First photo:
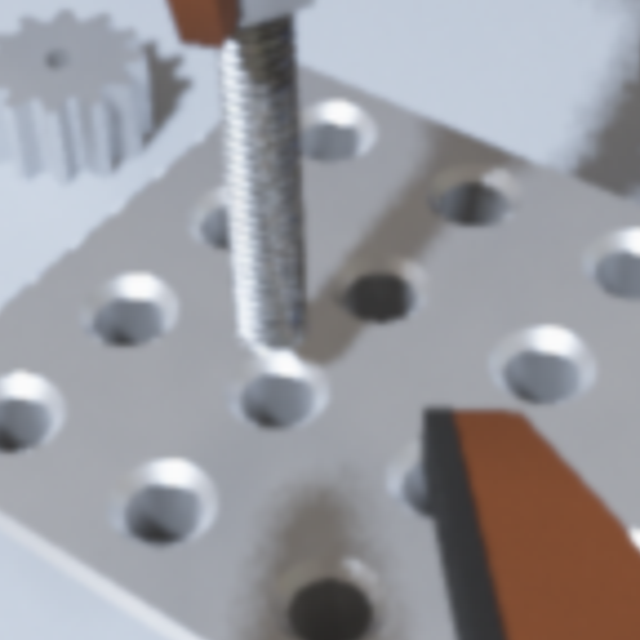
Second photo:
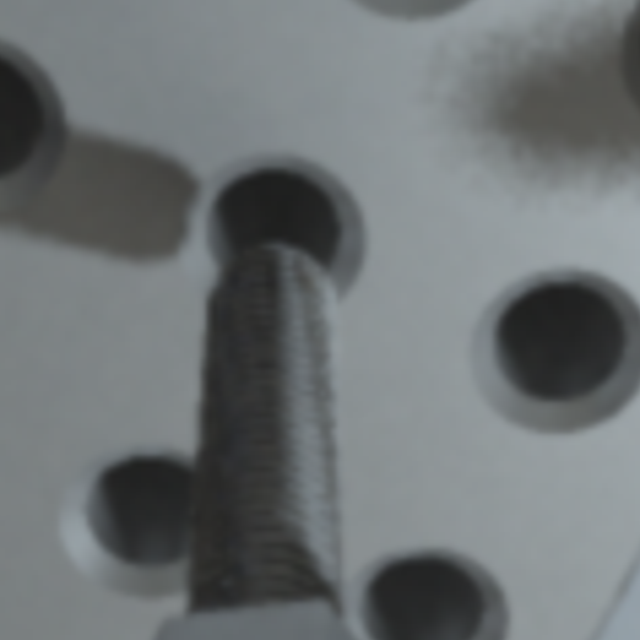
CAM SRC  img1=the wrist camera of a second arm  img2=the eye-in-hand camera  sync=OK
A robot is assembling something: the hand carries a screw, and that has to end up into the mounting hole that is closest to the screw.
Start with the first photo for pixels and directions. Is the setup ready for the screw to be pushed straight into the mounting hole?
Yes. It's lined up and straight, so push it straight in.
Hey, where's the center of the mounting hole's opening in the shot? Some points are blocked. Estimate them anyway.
(277, 390)
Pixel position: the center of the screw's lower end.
(273, 332)
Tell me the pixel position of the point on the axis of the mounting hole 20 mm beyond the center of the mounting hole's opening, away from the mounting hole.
(270, 289)
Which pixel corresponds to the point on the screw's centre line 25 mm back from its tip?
(265, 195)
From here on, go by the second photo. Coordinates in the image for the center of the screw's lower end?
(271, 303)
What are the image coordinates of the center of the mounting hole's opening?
(272, 241)
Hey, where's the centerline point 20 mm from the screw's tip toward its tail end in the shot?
(269, 422)
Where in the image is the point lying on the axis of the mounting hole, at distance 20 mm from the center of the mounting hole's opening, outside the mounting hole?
(270, 349)
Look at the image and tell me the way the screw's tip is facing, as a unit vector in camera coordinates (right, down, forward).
[0.00, -0.50, 0.86]
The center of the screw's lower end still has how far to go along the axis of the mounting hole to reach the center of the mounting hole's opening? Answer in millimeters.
12 mm
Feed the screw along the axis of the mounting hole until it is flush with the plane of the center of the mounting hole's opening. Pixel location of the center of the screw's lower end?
(272, 241)
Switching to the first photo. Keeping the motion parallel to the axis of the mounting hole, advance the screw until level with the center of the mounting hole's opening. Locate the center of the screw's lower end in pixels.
(277, 390)
